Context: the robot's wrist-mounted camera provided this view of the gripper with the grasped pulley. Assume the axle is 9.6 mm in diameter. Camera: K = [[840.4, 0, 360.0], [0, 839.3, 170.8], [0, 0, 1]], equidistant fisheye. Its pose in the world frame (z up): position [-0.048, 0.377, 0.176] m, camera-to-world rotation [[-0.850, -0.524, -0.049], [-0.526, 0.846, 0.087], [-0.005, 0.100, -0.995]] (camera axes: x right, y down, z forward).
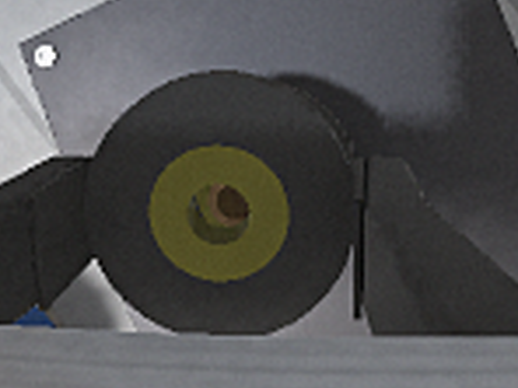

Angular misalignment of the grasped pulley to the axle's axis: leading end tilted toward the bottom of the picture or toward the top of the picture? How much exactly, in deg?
Up, 7°
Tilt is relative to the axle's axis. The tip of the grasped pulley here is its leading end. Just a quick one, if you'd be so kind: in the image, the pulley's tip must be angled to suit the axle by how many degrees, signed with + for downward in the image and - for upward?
+7°
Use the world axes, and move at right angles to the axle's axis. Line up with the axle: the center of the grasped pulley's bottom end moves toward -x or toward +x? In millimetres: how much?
-x, 1 mm
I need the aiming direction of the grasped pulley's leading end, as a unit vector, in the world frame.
[0.13, -0.07, -0.99]
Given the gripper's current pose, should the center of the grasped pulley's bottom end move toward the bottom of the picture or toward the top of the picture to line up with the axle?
Down
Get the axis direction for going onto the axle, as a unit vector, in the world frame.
[0.00, 0.00, -1.00]
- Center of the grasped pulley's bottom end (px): (223, 198)
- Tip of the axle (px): (233, 201)
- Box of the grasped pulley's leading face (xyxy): [98, 69, 353, 318]
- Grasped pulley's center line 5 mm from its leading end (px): (221, 206)
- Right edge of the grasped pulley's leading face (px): (353, 196)
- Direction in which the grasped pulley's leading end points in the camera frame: [-0.07, -0.22, 0.97]
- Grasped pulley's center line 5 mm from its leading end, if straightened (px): (218, 202)
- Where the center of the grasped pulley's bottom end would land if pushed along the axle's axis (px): (229, 194)
